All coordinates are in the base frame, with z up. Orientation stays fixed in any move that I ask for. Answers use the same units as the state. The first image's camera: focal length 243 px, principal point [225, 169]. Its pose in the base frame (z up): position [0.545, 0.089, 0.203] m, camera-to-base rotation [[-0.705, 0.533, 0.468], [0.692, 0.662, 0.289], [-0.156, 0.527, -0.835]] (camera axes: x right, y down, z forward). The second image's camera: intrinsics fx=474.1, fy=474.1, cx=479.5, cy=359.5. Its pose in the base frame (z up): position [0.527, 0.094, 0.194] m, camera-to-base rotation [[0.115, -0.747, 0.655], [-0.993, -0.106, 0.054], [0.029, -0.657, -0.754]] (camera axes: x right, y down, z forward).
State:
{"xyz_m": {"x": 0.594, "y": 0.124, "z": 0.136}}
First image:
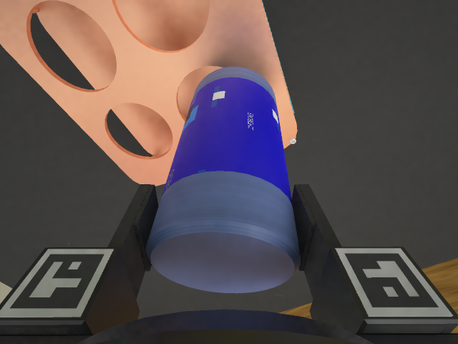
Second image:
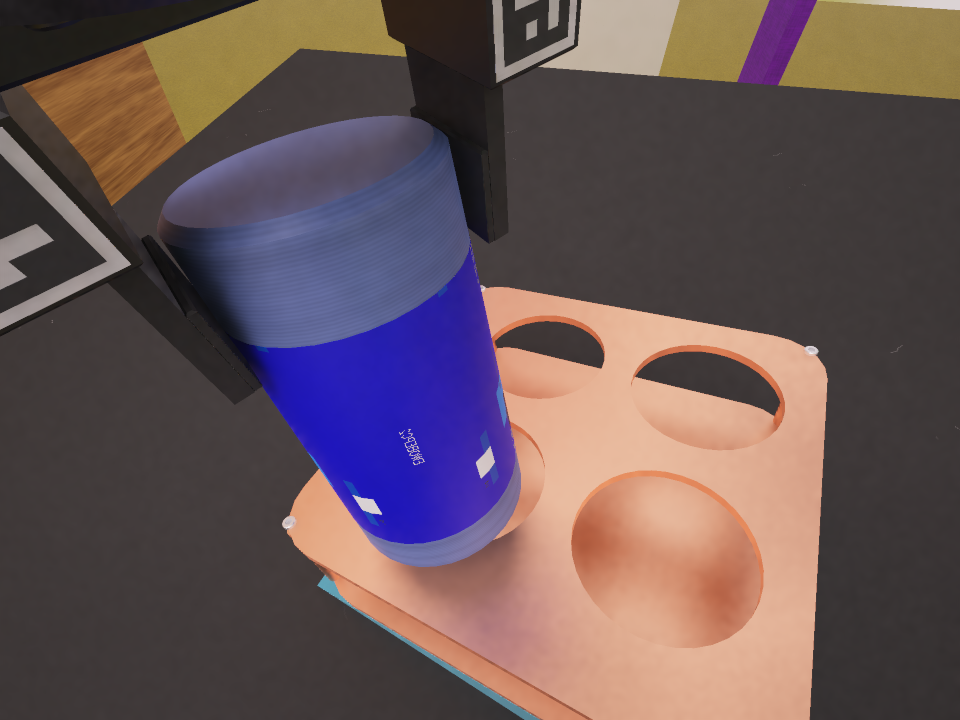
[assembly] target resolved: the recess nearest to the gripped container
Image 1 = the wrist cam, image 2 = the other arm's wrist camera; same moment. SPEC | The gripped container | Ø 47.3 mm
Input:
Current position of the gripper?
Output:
{"x": 0.594, "y": 0.124, "z": 0.136}

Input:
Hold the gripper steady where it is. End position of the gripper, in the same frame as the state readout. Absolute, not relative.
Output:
{"x": 0.594, "y": 0.124, "z": 0.136}

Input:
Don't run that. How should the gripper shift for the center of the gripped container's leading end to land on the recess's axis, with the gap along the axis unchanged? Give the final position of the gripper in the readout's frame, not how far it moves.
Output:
{"x": 0.608, "y": 0.120, "z": 0.136}
